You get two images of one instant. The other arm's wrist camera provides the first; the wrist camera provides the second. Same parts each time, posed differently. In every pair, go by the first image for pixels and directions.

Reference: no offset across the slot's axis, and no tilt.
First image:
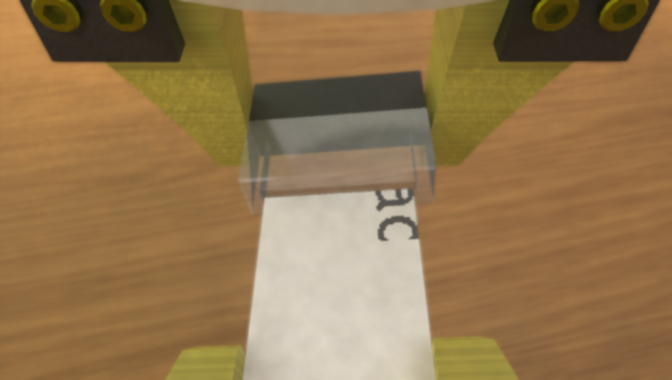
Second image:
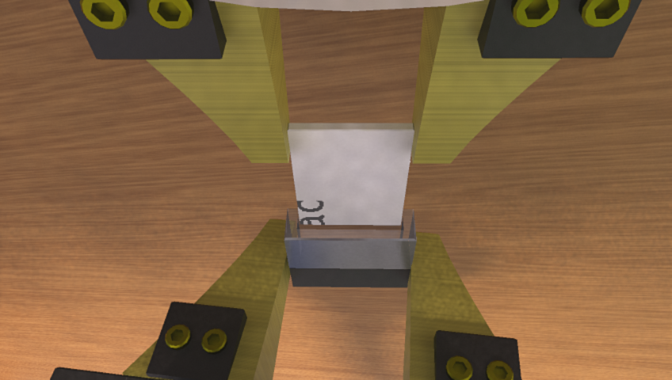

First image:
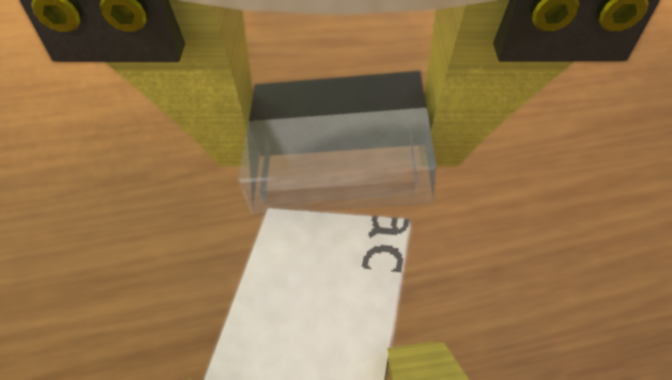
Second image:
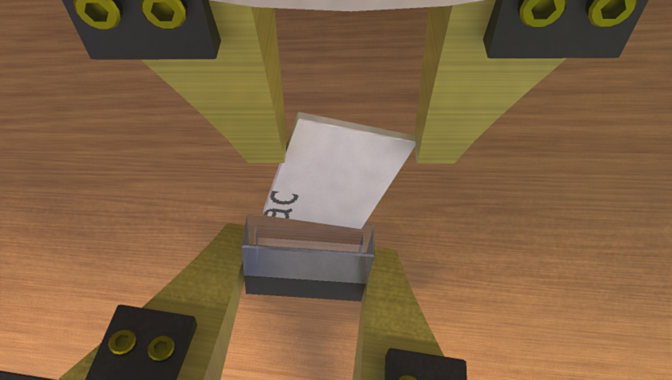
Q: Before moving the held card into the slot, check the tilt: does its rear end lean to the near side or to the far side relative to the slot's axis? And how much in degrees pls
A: Far side, 2°
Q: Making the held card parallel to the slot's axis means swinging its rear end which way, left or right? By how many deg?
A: Right, 12°
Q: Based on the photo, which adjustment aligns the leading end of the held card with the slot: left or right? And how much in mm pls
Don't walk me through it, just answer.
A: Right, 0.2 mm
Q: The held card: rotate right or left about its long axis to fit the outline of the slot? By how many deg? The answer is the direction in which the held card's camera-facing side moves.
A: Right, 4°
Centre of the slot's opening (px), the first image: (338, 193)
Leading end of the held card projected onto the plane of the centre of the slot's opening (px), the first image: (337, 203)

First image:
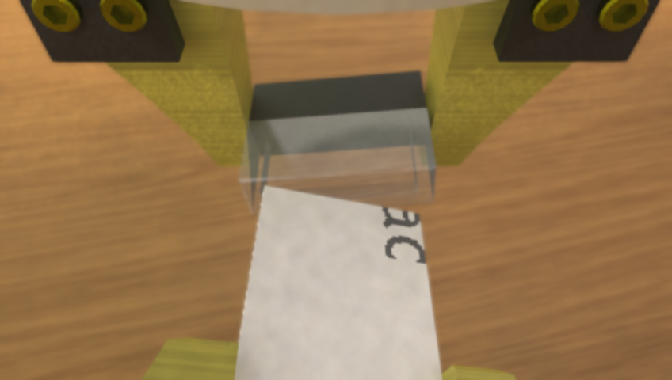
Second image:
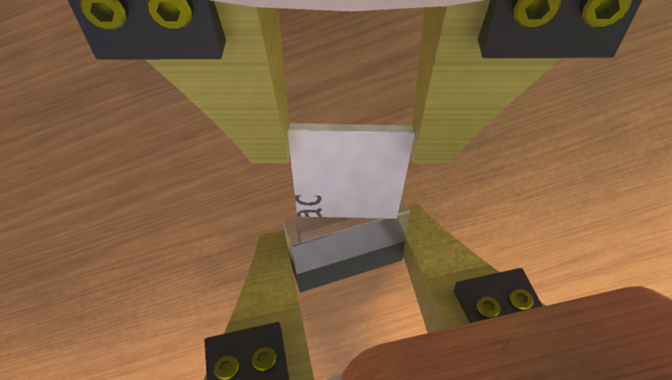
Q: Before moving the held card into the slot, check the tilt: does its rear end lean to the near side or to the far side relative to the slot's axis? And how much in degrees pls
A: Near side, 6°
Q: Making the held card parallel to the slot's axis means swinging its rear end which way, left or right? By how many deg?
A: 0°
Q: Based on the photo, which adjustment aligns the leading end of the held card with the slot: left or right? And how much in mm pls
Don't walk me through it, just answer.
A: Left, 0.6 mm
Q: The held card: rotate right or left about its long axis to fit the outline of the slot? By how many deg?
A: Left, 20°
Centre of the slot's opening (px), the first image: (338, 193)
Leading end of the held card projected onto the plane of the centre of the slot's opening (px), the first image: (342, 179)

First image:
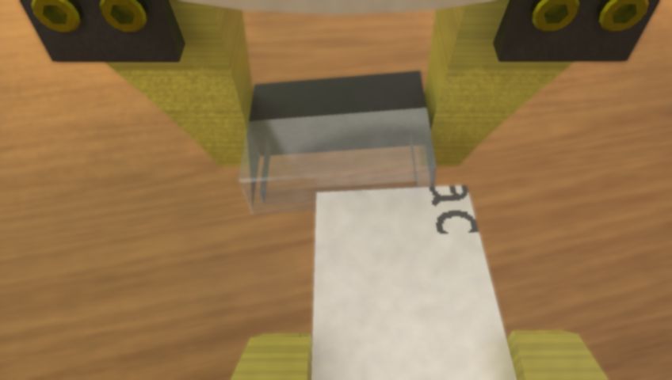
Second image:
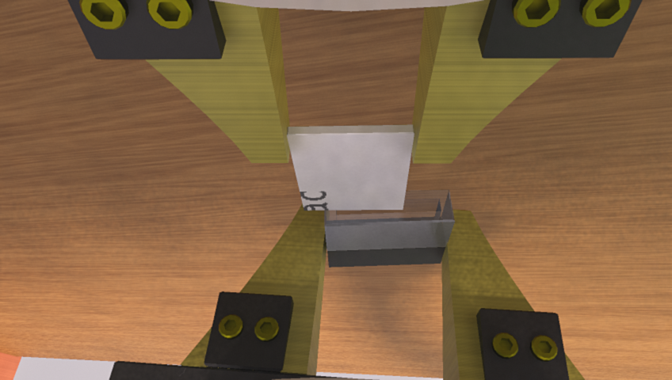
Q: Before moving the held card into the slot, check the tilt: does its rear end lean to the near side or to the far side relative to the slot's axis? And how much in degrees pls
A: Near side, 4°
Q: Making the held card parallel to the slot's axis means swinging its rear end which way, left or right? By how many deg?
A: Left, 1°
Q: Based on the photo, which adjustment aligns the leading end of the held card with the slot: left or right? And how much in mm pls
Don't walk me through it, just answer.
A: Left, 8.5 mm
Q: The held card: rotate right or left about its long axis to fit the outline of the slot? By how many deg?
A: Left, 2°
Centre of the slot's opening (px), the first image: (338, 193)
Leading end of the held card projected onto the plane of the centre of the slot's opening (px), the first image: (390, 190)
